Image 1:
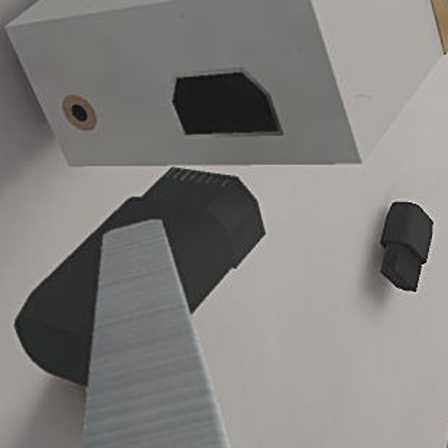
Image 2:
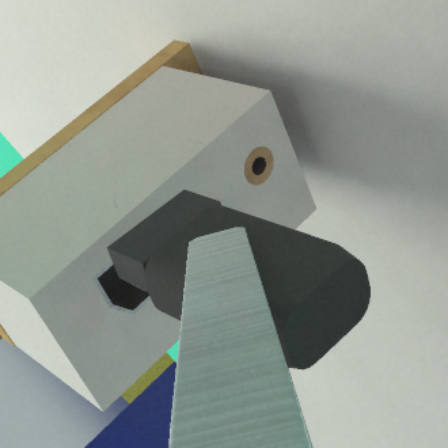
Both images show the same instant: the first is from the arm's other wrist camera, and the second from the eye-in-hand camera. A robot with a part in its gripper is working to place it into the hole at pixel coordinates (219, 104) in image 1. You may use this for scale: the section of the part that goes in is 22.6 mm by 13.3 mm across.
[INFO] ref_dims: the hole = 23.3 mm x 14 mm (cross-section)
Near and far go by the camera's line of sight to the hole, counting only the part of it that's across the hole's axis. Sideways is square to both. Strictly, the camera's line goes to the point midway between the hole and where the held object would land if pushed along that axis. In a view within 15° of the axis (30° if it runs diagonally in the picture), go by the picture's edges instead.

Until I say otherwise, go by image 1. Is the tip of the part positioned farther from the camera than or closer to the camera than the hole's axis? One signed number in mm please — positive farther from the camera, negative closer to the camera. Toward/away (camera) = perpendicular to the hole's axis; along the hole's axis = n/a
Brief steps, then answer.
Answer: Image 1: tip at (211, 197), hole at (219, 104)
Image 2: tip at (154, 242), hole at (145, 267)
Let g be the gap along the axis, d the offset away from image 1's camera, and s the offset to the right in image 1
s ≈ 11.6 mm
In image 1 it looks 14.7 mm out along the axis: 0.7 g + 0.72 d - 0.03 s = 14.7
In image 2 it looks -5.7 mm across the axis (down is positive): -0.99 d + 0.17 s = -5.7
Solving: g = 13.5 mm, d = 7.7 mm
So: 7.7
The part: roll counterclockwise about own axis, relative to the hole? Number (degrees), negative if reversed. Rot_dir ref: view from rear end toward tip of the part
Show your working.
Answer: Across its tip, its midline runs from (204, 170) to (219, 224)
Matched to the hole, that would run from (201, 170) to (222, 224)
So it's rolled about 7° clockwise
So: -7
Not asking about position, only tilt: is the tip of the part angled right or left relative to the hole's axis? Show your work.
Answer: Tip at (211, 197)
30 mm back along its center line: (125, 288)
If it were straight, that would be at (131, 290)
The difference has a component of 5.5 px left
At about 5.43 px/mm, that's 5.5 / 5.43 = 1.0 mm
Its rear end leans asin(1.0 / 30) = 2° that way, so its tip points right
So: right
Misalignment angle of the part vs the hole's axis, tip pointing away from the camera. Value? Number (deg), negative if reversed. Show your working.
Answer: If it were straight, the part would be seen about 49° from end-on
It's seen about 50° from end-on
Its rear end leans 50 - 49 = 1° farther from the camera, so its tip points closer to the camera
So: -1
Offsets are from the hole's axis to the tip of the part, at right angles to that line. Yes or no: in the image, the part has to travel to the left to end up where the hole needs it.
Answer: Yes
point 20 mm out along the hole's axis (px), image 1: (168, 157)
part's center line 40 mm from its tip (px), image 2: (292, 298)
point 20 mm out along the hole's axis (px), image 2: (199, 295)
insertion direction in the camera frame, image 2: [-0.58, -0.25, 0.77]
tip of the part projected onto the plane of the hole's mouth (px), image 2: (119, 225)
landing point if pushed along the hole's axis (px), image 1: (243, 161)
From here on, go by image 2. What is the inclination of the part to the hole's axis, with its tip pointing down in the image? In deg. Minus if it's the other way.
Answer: 2
